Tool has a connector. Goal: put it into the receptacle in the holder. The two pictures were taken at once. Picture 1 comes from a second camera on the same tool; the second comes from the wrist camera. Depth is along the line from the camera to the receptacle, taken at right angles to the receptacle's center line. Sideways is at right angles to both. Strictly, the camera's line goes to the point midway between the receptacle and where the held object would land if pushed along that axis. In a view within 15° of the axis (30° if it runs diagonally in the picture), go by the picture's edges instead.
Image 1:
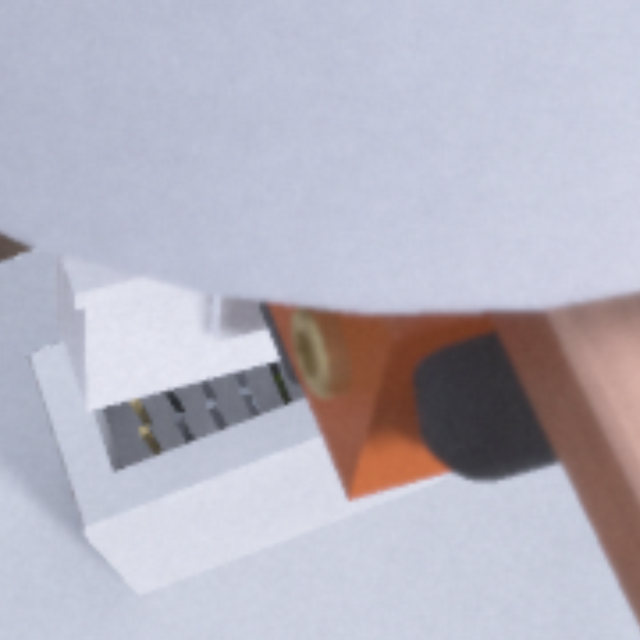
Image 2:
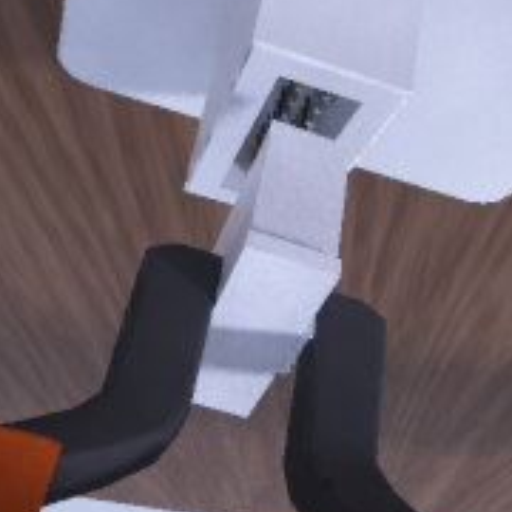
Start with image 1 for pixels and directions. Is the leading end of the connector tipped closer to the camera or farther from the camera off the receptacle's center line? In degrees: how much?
2° closer
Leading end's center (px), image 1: [237, 323]
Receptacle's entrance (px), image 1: [252, 362]
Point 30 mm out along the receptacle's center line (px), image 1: [179, 200]
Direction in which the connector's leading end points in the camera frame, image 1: [0.00, 0.50, 0.87]
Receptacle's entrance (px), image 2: [283, 149]
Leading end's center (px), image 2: [271, 211]
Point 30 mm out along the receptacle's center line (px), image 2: [234, 397]
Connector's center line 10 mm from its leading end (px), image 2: [258, 280]
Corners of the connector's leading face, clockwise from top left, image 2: [274, 117], [351, 144], [269, 287], [204, 267]
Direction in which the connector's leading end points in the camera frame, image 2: [0.09, -0.74, 0.66]
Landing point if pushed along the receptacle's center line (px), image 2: [283, 148]
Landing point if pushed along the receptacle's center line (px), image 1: [254, 361]
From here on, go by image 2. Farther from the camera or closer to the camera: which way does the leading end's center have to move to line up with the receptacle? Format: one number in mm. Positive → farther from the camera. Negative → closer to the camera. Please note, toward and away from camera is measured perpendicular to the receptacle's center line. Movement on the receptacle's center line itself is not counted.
0.2
